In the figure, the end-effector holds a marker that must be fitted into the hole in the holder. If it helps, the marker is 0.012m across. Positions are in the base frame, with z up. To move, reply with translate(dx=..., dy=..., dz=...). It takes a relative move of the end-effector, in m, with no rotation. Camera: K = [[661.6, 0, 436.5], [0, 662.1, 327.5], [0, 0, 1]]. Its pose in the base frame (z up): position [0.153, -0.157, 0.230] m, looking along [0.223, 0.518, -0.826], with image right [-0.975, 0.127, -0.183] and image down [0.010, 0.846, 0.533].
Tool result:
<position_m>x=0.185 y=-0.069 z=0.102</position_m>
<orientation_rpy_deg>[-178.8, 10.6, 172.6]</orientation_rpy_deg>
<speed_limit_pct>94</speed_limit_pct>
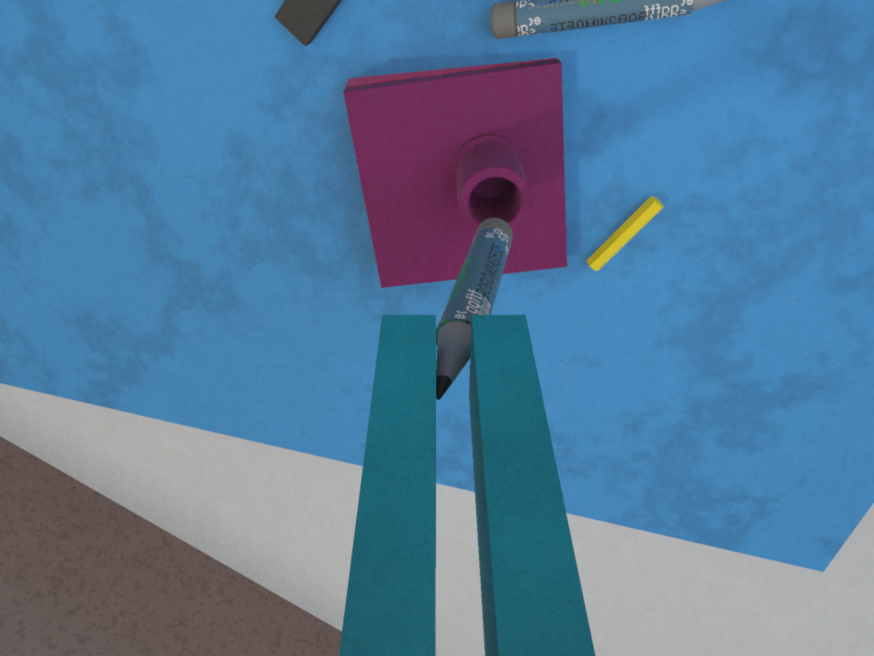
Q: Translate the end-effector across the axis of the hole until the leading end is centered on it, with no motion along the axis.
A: translate(dx=-0.002, dy=-0.004, dz=0.000)

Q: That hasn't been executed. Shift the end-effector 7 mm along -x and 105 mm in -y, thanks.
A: translate(dx=-0.007, dy=-0.105, dz=0.000)
